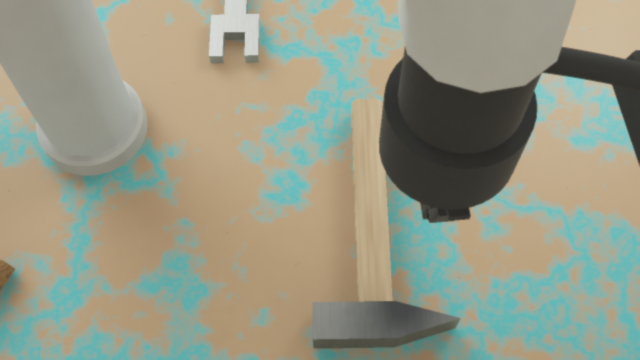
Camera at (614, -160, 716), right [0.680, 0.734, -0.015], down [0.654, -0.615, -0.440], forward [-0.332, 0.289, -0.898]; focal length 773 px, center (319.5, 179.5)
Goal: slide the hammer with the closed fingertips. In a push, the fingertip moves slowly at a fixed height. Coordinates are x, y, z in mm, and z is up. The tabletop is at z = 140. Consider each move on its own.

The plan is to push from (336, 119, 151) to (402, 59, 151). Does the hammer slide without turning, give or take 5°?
Yes.

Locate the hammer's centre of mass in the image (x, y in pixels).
(371, 311)

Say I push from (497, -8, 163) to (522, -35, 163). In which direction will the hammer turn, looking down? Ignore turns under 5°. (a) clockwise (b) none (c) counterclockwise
b
